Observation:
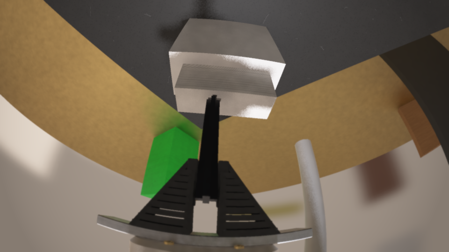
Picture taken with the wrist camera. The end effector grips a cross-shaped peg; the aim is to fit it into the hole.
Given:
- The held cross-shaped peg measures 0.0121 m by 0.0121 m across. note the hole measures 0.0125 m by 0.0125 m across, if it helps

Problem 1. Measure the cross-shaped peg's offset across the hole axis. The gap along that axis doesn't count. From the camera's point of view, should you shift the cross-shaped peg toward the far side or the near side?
The far side
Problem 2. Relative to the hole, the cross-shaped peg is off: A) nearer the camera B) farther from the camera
A
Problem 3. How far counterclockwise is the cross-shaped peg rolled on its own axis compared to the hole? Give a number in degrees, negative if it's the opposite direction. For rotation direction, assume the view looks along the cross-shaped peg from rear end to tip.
0
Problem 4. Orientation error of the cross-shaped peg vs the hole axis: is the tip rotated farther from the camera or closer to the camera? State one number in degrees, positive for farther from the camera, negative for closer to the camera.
9
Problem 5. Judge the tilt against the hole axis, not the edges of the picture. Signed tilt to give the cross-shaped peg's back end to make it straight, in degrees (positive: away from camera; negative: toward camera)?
+9°
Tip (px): (213, 101)
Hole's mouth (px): (214, 99)
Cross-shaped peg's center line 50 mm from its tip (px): (209, 143)
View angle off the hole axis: 45 degrees
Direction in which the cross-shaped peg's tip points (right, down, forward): [0.00, -0.69, 0.73]
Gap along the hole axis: 7 mm
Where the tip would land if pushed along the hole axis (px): (213, 96)
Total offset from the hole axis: 4 mm
